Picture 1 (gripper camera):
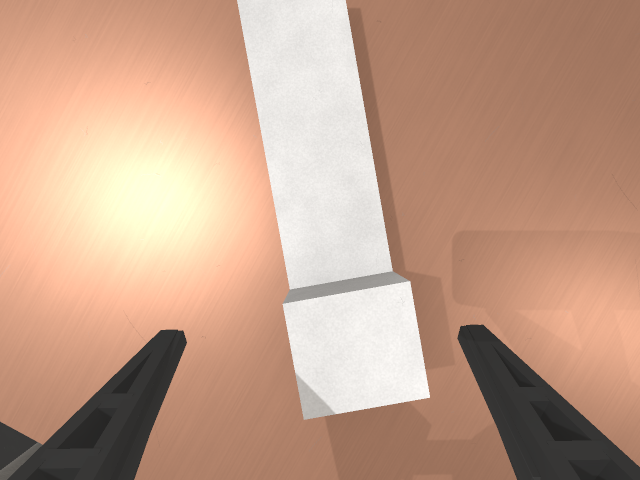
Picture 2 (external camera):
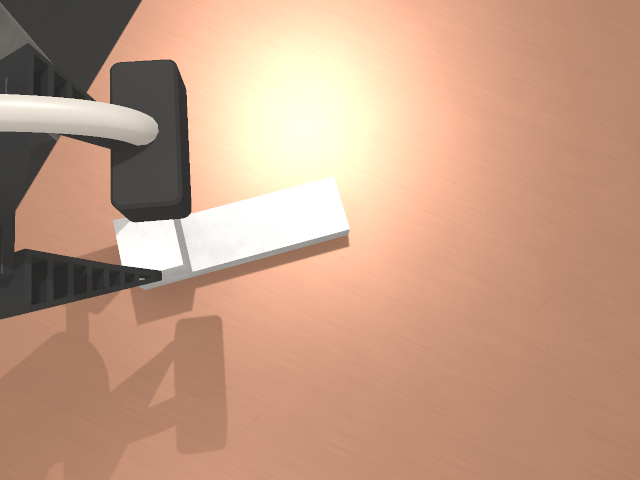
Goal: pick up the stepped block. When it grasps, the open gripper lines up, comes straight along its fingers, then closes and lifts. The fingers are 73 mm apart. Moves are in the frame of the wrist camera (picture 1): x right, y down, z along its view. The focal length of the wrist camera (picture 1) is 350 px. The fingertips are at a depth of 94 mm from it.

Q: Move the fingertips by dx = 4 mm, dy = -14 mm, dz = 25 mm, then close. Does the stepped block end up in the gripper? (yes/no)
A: no
